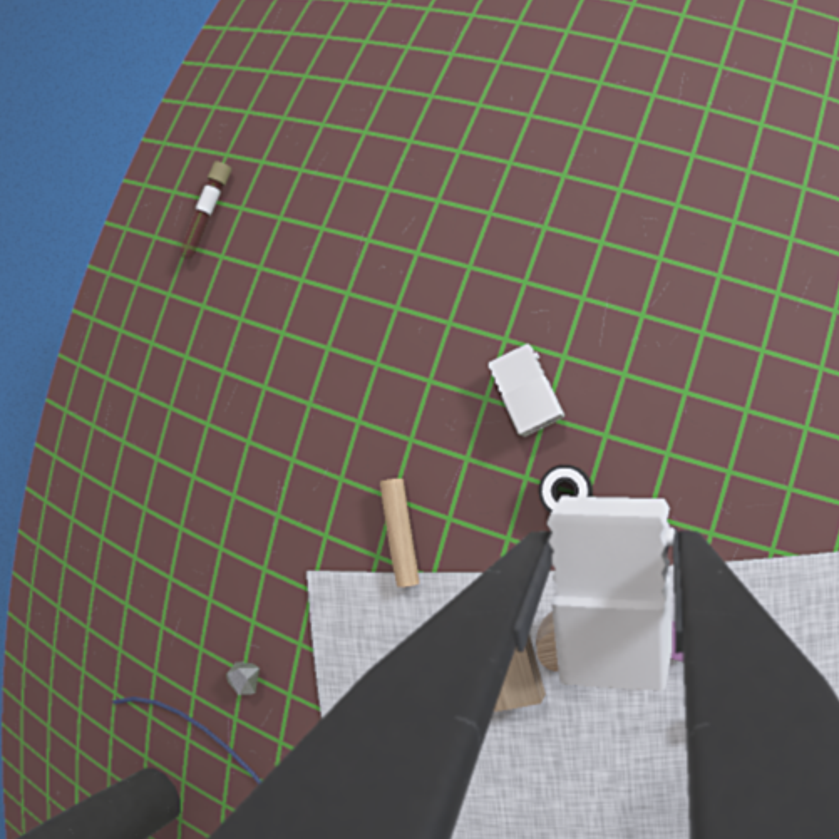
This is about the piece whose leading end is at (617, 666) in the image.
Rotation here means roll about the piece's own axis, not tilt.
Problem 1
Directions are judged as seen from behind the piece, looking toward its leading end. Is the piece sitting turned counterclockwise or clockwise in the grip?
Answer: Clockwise
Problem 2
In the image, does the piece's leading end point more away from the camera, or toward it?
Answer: Away
